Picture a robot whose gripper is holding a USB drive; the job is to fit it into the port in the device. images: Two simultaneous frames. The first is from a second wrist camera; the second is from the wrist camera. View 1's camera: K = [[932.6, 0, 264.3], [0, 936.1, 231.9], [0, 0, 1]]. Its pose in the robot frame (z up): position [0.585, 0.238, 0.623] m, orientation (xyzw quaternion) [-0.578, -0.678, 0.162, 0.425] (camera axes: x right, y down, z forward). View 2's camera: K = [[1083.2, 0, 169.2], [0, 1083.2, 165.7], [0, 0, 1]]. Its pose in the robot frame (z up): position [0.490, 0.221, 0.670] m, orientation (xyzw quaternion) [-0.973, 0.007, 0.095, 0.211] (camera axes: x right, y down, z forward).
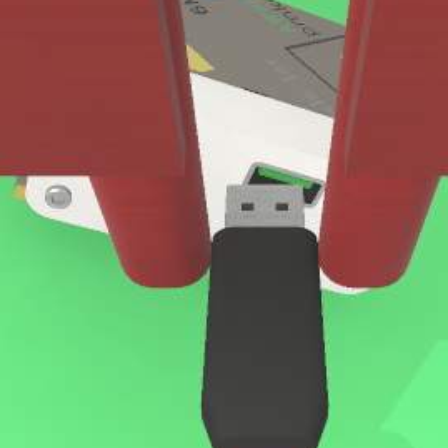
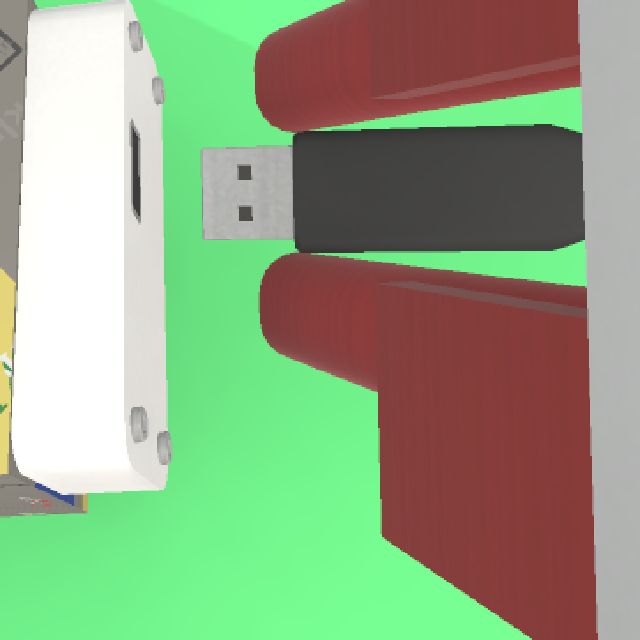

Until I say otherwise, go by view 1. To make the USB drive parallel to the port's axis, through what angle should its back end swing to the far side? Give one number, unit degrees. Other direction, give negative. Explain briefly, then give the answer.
If it were straight, the USB drive would be seen about 39° from end-on
It's seen about 37° from end-on
Its back end leans 39 - 37 = 2° to the near side, so its leading end points to the far side
So: 2

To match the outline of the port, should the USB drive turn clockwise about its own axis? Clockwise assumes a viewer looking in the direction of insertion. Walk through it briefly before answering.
Across its leading end, its midline runs from (226, 195) to (302, 195)
Matched to the port, that would run from (229, 183) to (299, 207)
So it's rolled about 23° counterclockwise
So: Yes

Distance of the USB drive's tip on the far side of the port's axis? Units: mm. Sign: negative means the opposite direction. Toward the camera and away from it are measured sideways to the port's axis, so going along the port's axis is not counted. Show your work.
View 1: leading end at (264, 195), port at (284, 185)
View 2: leading end at (203, 194), port at (135, 171)
Let g be the gap along the axis, d the offset away from view 1's camera, and s the offset to the right in view 1
s ≈ -3.4 mm
In view 1 it looks 1.1 mm out along the axis: 0.63 g + 0.78 d + 0.01 s = 1.1
In view 2 it looks 8.6 mm out along the axis: 0.98 g + 0.19 d - 0.01 s = 8.6
Solving: g = 10.0 mm, d = -6.6 mm
So: -6.6

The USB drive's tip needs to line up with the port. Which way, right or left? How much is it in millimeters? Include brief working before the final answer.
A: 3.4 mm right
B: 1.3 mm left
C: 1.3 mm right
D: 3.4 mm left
Leading end at (264, 195), port at (284, 185)
Gap along the axis ≈ 10.1 mm
Pushed straight in, it lands at (260, 157)
Its miss has a component of 20.2 px left
Scale that way ≈ 5.92 px/mm
Offset = 20.2 / 5.92 = 3.4 mm
So: A

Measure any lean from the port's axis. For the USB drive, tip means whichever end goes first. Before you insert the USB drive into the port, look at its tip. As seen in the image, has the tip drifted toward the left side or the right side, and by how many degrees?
The right side, 4 degrees

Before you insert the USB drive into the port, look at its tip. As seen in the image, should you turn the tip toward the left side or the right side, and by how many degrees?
The left side, 4 degrees
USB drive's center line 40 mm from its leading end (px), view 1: (264, 390)
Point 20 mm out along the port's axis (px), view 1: (295, 265)
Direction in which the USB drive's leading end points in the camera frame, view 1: [0.00, -0.64, 0.77]
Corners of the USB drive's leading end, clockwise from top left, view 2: (200, 147), (205, 149), (207, 238), (202, 240)
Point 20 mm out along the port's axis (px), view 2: (279, 157)
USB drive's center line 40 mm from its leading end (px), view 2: (521, 187)
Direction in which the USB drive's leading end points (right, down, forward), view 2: [-0.98, 0.02, 0.19]
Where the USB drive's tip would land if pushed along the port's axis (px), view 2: (129, 200)

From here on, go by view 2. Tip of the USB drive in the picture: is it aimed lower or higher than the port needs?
higher

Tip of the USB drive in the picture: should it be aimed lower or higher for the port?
lower

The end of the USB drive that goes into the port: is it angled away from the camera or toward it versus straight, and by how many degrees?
Away from the camera, 2°

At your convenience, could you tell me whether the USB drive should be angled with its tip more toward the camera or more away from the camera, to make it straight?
Toward
